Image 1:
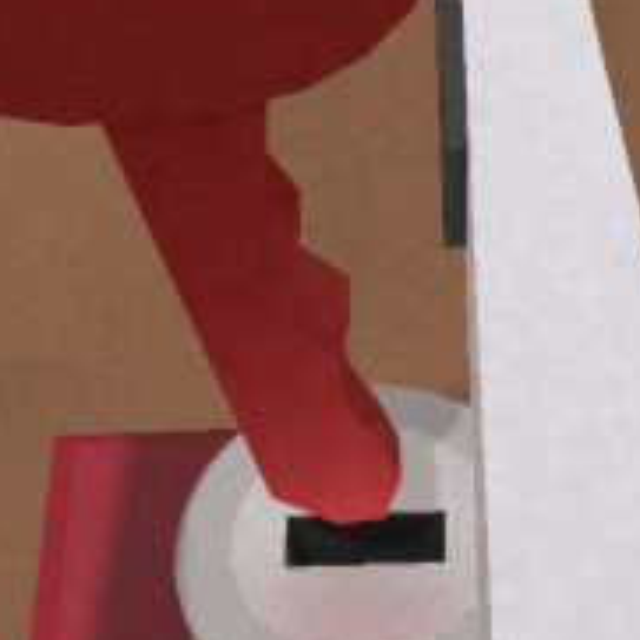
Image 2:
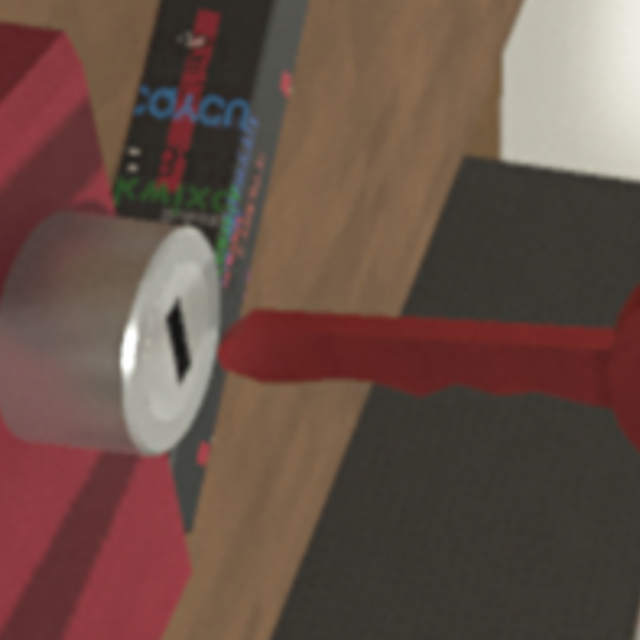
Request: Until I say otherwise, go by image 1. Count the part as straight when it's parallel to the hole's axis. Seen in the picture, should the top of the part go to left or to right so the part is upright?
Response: right
